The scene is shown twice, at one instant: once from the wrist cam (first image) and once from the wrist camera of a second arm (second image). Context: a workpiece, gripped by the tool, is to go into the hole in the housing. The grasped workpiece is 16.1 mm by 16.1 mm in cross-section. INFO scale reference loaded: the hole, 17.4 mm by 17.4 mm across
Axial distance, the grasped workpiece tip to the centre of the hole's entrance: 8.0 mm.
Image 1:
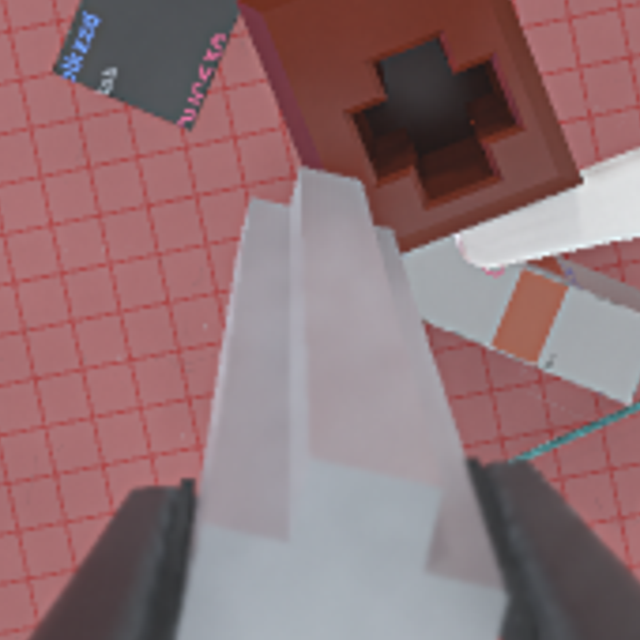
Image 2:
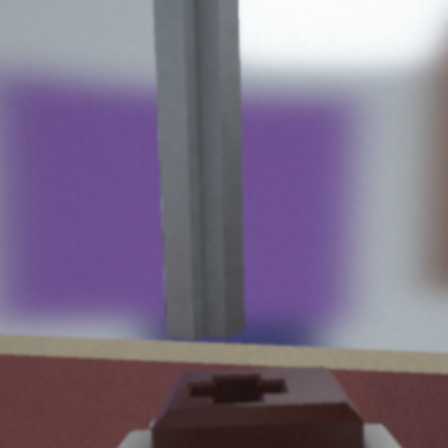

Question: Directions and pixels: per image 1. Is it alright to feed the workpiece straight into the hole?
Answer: No. Tilt the workpiece's rear end 2 degrees left, pivoting on its tip. Roll it 35 degrees counterclockwise, as seen from its rear end. Shift the workpiece 13.6 mm right and 12.6 mm up in the image. Then push it straight in.

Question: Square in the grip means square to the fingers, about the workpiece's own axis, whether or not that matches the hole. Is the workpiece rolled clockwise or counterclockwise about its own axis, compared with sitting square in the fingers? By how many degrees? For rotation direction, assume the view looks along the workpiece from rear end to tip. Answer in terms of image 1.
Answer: Clockwise, 17 degrees
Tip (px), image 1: [314, 243]
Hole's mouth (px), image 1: [434, 120]
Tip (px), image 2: [205, 330]
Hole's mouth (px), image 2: [236, 387]
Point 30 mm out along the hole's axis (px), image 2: [233, 227]
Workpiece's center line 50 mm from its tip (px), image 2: [198, 90]
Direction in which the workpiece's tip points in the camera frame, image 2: [0.00, 0.99, 0.15]
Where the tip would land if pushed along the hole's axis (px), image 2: [206, 366]
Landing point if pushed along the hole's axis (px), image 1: [315, 228]
